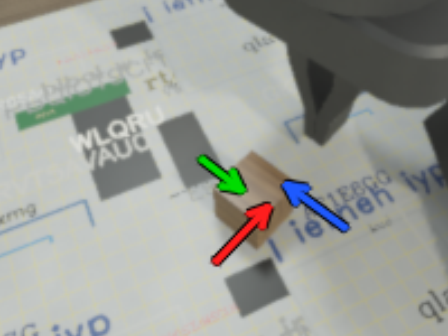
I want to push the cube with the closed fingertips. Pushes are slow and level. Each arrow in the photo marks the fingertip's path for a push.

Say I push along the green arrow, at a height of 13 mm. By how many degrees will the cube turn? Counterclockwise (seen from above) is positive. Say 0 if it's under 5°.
0
